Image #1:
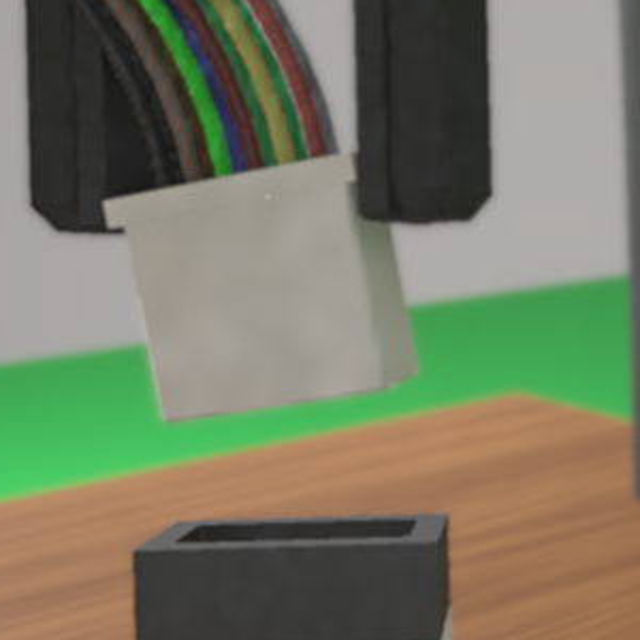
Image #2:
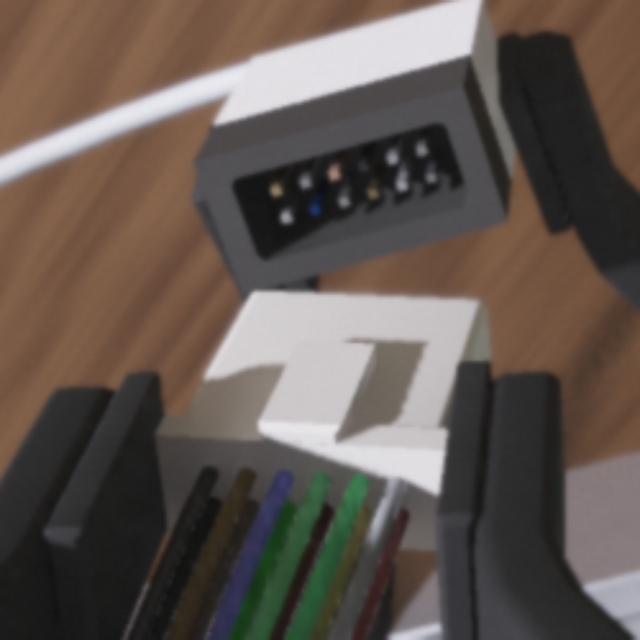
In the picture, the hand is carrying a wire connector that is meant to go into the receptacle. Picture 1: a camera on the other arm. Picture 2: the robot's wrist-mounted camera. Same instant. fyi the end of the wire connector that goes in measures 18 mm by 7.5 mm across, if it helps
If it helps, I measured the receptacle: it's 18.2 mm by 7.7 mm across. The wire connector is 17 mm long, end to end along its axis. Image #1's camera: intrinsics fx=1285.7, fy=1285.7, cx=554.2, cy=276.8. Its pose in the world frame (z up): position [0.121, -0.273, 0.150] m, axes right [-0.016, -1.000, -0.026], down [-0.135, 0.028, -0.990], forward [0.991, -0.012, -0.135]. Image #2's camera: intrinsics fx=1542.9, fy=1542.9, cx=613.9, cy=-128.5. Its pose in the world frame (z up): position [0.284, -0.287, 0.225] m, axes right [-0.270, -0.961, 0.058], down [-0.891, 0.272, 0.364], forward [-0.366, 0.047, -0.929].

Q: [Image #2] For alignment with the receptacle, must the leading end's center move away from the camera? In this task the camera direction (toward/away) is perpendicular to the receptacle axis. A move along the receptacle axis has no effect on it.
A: No

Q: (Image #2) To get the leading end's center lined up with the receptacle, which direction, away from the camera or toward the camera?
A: Toward

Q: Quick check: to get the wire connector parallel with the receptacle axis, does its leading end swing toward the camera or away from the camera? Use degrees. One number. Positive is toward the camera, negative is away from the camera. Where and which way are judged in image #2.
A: -7.5

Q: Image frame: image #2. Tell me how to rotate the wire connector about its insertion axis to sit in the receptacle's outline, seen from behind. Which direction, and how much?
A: Counterclockwise, 14.6 degrees

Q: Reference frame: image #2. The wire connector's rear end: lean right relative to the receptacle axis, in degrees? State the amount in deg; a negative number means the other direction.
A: -5.7

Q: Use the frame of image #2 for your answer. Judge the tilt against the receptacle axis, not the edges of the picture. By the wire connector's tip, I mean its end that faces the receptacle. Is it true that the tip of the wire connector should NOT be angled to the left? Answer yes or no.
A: no
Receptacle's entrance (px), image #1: [300, 530]
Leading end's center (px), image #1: [292, 398]
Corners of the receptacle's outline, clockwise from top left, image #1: [171, 543], [198, 524], [418, 518], [409, 536]
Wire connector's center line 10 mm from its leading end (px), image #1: [266, 266]
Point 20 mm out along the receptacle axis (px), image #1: [293, 280]
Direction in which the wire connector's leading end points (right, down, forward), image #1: [0.18, 0.98, 0.05]
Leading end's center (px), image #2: [372, 336]
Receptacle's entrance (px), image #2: [351, 192]
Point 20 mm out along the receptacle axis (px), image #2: [309, 320]
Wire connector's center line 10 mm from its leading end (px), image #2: [334, 424]
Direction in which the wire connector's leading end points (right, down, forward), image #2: [0.11, -0.33, 0.94]
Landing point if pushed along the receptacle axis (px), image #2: [389, 264]
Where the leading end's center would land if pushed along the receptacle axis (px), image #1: [296, 548]
